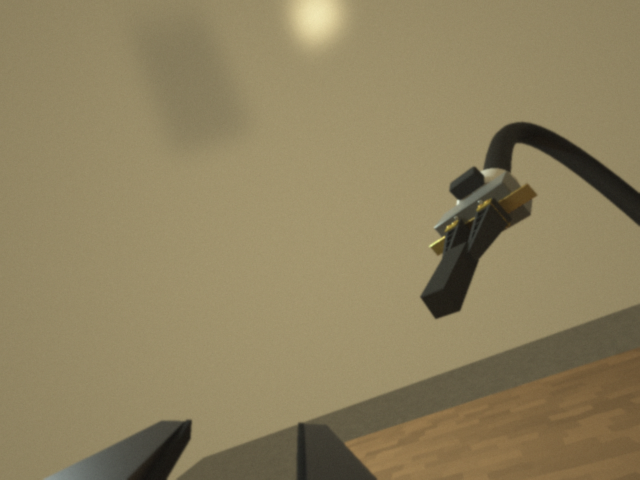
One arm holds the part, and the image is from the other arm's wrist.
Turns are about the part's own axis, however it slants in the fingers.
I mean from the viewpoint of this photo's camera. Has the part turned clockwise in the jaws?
Yes

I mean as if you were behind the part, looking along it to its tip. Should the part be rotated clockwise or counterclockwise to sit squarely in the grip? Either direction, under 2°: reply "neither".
Clockwise
